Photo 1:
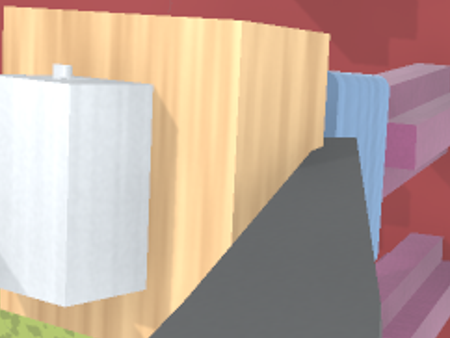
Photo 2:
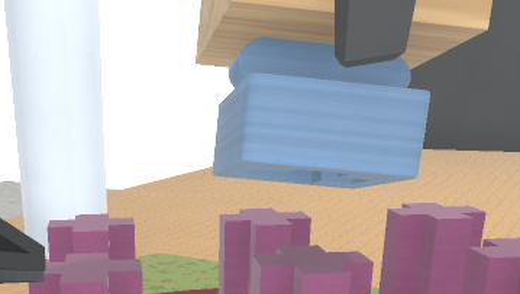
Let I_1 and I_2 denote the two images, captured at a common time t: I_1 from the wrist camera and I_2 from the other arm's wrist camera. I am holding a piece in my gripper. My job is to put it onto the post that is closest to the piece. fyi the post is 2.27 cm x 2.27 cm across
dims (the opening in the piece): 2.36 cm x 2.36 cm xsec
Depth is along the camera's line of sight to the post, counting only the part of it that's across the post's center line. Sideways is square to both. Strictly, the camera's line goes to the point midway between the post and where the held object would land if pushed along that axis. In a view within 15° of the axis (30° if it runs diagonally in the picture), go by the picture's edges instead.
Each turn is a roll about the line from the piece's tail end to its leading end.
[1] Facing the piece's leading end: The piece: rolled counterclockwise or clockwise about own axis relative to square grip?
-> counterclockwise

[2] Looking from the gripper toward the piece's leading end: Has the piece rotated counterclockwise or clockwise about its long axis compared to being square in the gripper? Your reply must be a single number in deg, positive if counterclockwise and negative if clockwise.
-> -5

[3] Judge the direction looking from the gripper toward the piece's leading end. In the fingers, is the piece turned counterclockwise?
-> no
